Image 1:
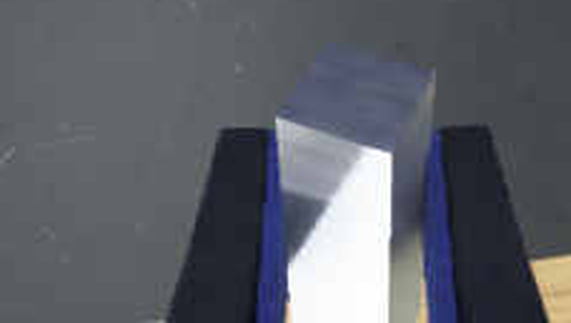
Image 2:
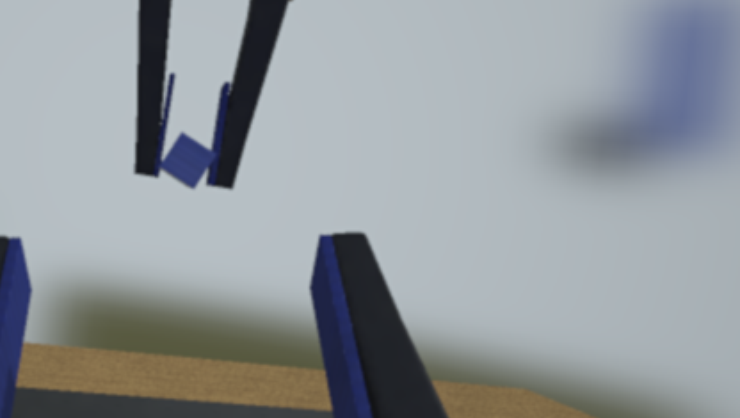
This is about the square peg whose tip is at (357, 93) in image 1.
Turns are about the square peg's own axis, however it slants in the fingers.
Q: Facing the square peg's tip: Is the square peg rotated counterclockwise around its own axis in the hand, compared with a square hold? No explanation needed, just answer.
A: no

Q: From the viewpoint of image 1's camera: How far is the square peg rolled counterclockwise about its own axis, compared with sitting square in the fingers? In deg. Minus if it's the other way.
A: -24

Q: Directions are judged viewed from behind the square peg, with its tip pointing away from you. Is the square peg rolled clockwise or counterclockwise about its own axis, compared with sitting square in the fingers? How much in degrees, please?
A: counterclockwise, 24°

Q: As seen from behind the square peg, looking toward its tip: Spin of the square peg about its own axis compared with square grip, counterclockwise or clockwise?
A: counterclockwise
